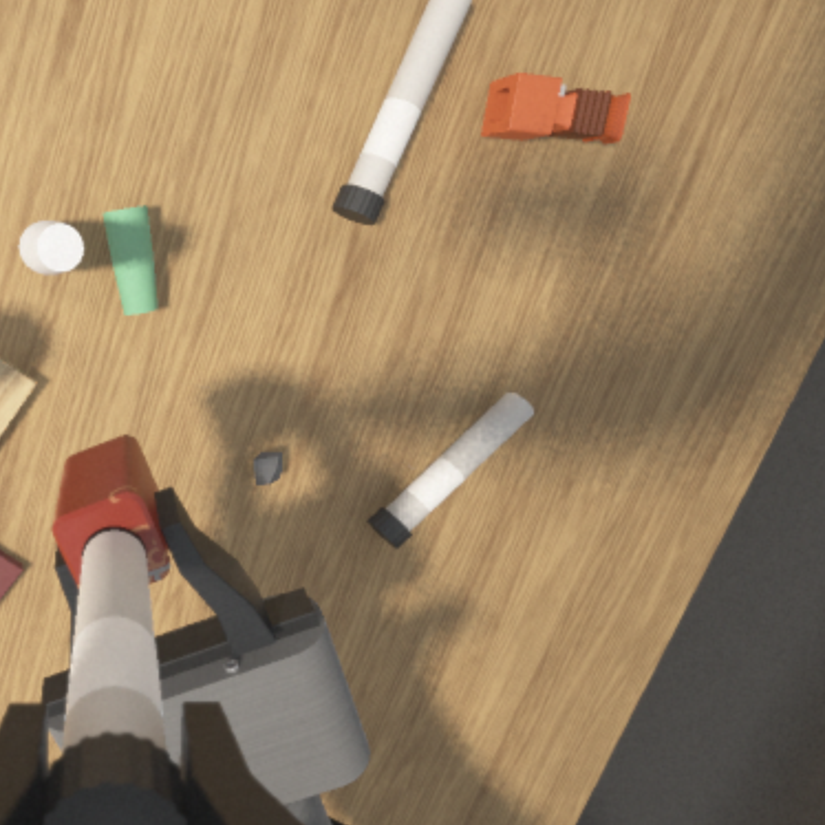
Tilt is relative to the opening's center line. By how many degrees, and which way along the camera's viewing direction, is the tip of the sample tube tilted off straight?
5.0° away from the camera
